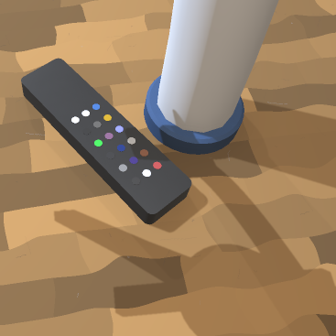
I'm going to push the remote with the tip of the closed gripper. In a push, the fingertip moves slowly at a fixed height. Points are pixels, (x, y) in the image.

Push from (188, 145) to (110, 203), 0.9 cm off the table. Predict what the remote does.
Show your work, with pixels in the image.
In the image, it goes mostly left.
The center of mass is at (99, 133).
The push's line passes below the center of mass.
Pushing left, below the center of mass, turns it clockwise.
Answer: It slides, and turns clockwise by about 35° (seen from above).
